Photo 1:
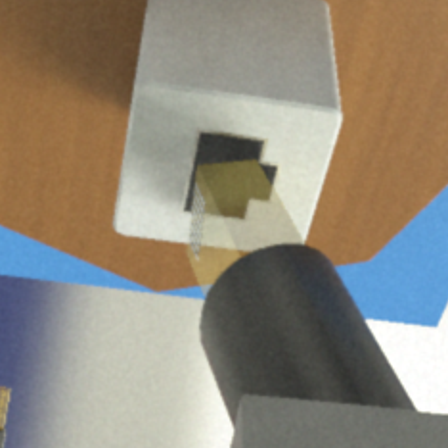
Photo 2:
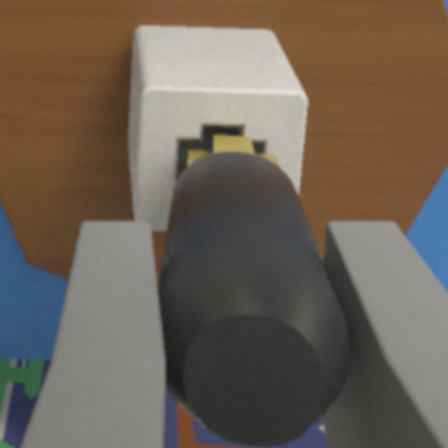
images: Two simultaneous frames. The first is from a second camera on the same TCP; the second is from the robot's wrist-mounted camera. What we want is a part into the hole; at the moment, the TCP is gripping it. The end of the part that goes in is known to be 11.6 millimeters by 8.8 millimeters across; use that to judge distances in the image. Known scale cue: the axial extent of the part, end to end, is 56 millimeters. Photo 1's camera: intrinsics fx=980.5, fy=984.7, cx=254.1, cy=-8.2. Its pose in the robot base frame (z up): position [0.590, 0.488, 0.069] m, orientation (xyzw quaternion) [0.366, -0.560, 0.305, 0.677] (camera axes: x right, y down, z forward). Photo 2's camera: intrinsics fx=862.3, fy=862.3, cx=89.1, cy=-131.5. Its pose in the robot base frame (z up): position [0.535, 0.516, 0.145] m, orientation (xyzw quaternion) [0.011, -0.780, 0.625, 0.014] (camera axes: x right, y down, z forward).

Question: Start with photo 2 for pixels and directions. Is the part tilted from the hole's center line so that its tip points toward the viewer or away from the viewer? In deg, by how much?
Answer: Away, 19 degrees
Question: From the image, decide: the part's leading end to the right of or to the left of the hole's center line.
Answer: Right
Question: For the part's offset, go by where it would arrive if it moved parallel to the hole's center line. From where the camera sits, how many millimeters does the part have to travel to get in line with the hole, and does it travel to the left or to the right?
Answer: 1 mm, to the left
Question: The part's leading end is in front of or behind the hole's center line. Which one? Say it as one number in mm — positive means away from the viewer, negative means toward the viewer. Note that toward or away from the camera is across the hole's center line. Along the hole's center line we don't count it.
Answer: 0
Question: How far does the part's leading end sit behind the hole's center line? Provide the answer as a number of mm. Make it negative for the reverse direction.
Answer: 0
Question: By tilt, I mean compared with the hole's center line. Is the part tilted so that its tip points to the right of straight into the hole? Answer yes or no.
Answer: yes
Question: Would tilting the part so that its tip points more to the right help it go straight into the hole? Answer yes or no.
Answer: no
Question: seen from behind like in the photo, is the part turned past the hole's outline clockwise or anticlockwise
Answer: anticlockwise
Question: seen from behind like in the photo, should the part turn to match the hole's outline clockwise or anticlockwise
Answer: clockwise
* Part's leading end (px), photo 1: (220, 205)
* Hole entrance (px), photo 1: (223, 176)
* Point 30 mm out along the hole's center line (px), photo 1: (214, 425)
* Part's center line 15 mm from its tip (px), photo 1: (266, 303)
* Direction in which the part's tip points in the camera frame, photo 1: [-0.33, -0.44, 0.84]
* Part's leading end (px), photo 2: (231, 177)
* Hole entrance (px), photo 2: (220, 163)
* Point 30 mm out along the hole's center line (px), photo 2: (262, 320)
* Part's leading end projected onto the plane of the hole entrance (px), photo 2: (227, 163)
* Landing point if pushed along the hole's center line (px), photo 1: (221, 183)
